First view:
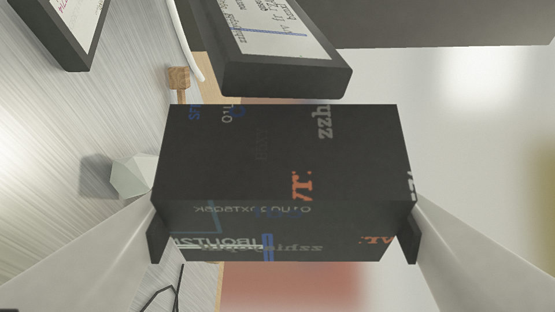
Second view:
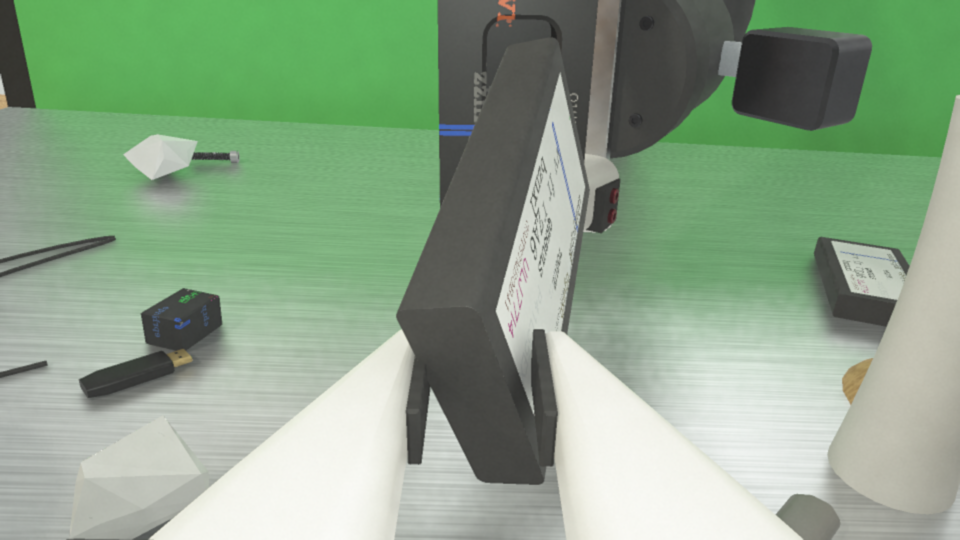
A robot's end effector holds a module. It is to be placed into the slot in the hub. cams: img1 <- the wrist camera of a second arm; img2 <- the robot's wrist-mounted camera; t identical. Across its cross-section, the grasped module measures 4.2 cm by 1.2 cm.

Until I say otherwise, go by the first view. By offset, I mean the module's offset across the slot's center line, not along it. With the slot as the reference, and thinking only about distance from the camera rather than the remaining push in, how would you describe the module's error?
Closer to the camera than the target
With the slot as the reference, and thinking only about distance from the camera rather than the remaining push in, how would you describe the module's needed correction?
Further from the camera
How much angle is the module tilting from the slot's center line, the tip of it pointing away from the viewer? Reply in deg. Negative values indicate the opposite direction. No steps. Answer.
-12
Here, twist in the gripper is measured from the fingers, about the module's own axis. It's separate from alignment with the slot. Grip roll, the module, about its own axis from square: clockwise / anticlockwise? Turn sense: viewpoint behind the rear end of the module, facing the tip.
anticlockwise
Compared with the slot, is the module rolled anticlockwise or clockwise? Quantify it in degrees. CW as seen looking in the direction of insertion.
15° anticlockwise
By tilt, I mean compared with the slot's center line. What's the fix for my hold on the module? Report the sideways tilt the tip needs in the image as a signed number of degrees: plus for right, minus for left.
-17°
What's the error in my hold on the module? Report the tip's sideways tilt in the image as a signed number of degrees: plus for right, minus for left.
17°
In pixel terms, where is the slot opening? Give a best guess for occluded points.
(282, 145)
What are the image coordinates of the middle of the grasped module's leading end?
(289, 82)
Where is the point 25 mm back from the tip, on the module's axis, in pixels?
(267, 44)
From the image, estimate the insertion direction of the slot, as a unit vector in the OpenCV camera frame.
[0.00, 0.83, -0.55]
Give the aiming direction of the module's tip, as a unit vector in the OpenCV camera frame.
[0.29, 0.67, -0.68]
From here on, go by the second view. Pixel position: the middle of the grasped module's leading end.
(550, 125)
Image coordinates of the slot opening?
(519, 116)
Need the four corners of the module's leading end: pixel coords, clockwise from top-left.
(504, 45), (557, 35), (591, 194), (544, 199)
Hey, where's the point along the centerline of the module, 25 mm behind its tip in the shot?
(534, 186)
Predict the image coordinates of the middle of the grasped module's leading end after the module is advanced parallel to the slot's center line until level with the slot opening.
(543, 108)
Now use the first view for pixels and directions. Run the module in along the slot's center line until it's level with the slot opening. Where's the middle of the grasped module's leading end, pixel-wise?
(290, 132)
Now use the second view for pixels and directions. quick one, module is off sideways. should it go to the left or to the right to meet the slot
to the left
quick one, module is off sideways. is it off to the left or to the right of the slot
to the right
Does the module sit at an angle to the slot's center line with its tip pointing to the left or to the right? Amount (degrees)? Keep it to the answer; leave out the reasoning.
12° right
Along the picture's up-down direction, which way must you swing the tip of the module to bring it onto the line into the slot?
Downward
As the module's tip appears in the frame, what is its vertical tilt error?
Tip tilted up
